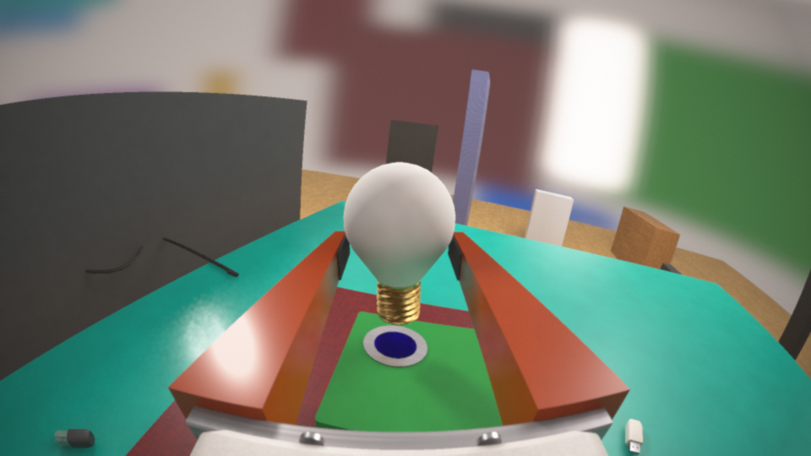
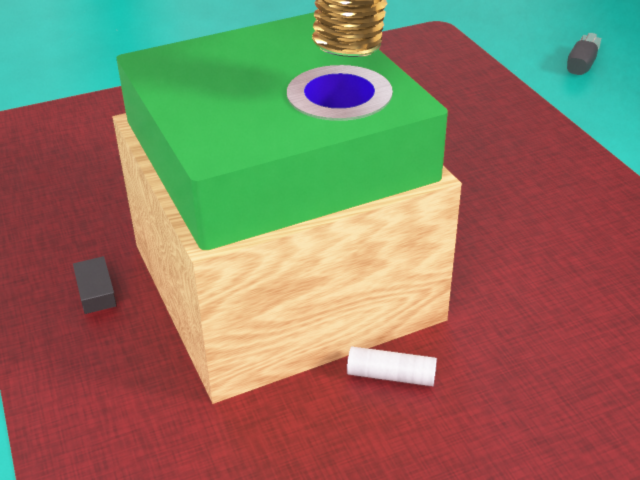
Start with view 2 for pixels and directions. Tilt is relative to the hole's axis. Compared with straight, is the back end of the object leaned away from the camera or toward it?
Away from the camera

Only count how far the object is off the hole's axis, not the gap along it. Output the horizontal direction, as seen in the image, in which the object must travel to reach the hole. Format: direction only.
left

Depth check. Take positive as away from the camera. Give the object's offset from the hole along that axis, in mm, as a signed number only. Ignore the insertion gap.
-3

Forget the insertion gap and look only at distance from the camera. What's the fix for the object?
Move it away from the camera.

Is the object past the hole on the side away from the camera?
No

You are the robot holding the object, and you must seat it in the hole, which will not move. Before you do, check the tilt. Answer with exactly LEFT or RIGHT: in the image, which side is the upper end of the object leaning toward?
RIGHT

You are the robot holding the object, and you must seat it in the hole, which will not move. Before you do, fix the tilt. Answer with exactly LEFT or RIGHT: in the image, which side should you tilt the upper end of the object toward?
LEFT

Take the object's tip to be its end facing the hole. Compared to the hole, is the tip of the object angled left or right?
Left.
